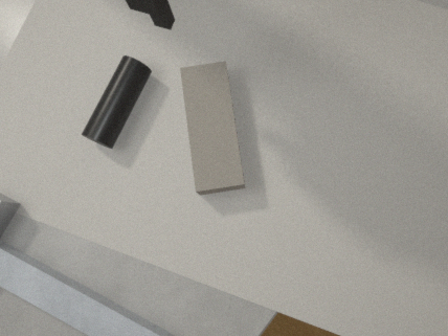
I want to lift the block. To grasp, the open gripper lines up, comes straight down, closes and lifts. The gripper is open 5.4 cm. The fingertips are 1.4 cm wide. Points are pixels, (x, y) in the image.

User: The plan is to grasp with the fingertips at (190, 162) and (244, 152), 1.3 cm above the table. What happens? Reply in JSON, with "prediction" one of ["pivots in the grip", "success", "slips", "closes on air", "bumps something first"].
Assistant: {"prediction": "success"}
